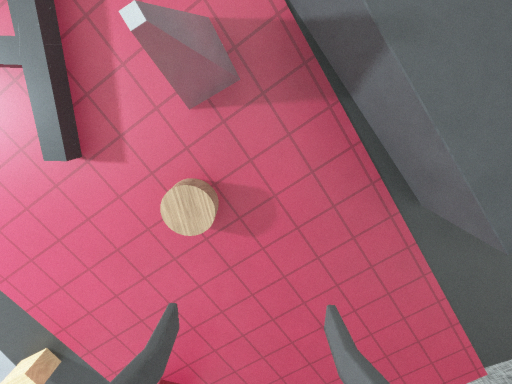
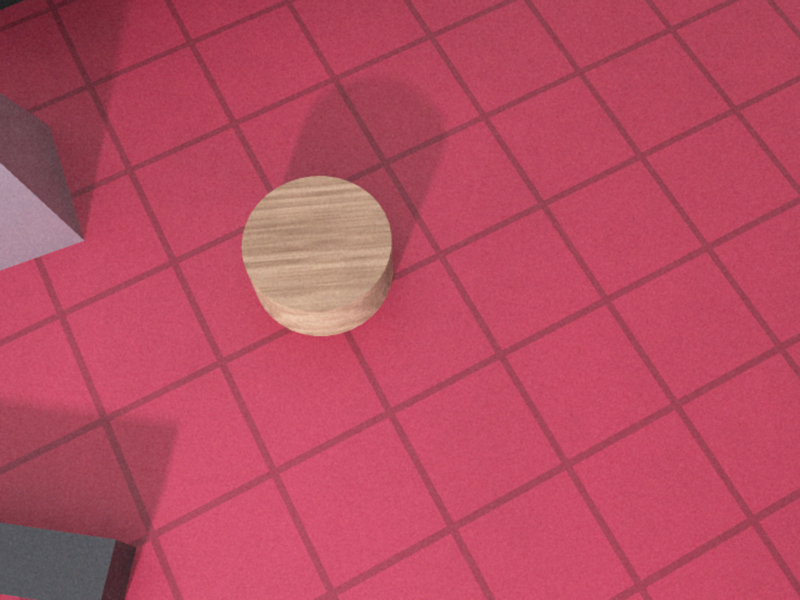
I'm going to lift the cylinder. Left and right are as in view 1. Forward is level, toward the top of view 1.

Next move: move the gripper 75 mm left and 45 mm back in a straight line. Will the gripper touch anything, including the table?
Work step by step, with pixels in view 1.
Path of the gripper's tip: (252, 317) to (119, 380)
Height above the table: 132 mm to 132 mm
Nothing is in the way.
Answer: No.
